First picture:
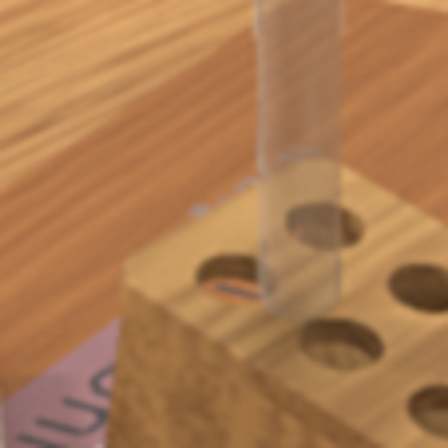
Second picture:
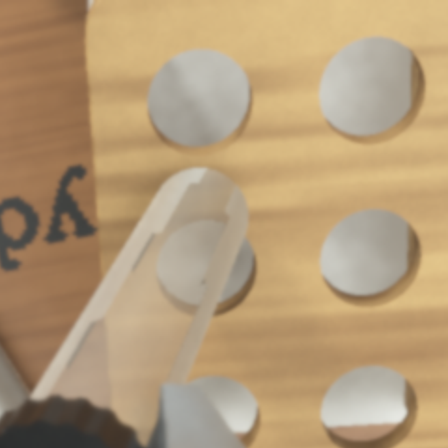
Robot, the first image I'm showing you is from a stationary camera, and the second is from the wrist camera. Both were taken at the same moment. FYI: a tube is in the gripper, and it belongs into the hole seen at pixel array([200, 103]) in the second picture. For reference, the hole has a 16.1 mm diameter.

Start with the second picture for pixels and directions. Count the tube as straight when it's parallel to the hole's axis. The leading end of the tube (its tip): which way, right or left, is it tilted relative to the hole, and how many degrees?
Right, 10.8°

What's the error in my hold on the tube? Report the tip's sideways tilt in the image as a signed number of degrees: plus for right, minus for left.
10.8°

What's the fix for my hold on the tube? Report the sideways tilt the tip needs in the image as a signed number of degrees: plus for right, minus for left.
-10.8°

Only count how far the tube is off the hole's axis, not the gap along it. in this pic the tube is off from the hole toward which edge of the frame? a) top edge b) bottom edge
b
